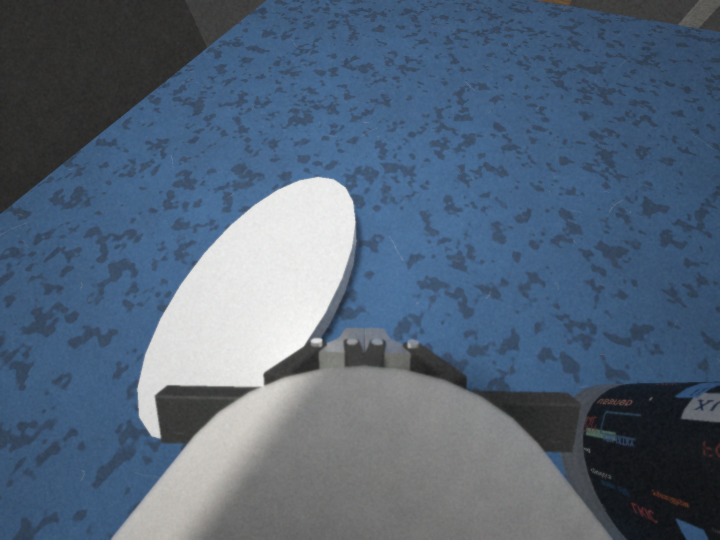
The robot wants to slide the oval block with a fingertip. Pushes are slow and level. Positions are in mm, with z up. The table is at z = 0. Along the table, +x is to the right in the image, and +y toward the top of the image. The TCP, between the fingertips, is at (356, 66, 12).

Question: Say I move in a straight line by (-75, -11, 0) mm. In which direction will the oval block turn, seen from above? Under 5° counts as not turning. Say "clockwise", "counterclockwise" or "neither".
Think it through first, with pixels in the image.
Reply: The push goes from (364, 340) to (212, 363).
In the image, it goes mostly left.
The center of mass is at (268, 288).
The push's line passes below the center of mass.
Pushing left, below the center of mass, turns it clockwise.
Answer: clockwise
